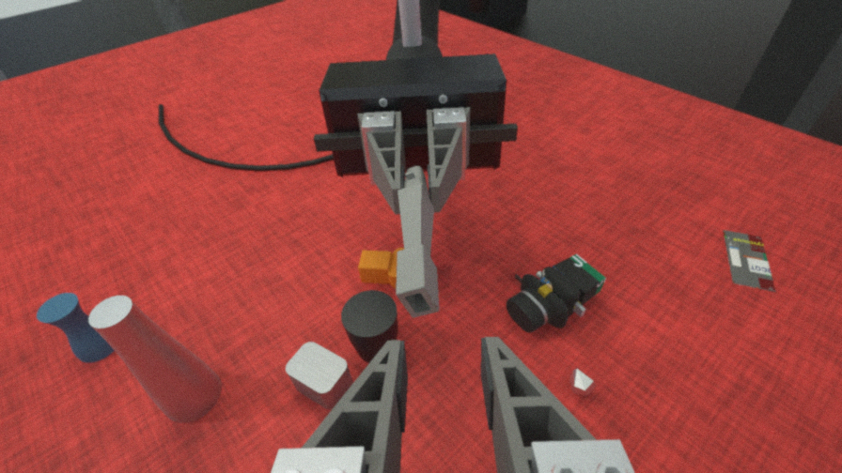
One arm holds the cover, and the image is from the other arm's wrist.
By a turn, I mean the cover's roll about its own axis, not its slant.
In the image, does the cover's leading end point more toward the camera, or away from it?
Toward

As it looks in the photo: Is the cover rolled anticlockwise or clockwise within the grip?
Anticlockwise

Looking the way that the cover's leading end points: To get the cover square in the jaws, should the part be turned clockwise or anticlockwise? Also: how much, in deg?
Anticlockwise, 19 degrees
